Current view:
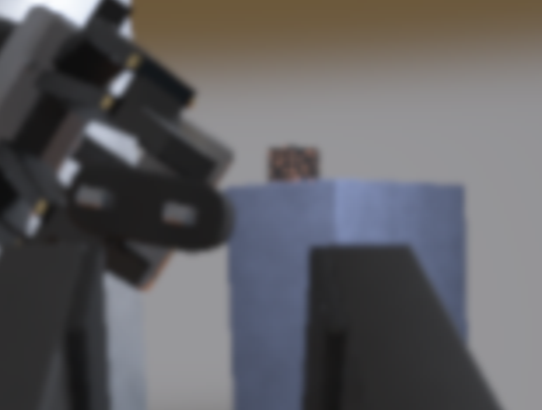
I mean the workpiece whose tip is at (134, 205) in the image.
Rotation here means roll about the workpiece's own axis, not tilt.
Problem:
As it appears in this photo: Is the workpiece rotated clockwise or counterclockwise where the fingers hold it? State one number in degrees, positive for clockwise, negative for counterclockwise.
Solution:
-22
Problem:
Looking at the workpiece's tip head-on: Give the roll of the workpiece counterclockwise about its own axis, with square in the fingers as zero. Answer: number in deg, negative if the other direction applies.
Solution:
22
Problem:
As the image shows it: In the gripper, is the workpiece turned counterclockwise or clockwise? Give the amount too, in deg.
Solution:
Counterclockwise, 22 degrees
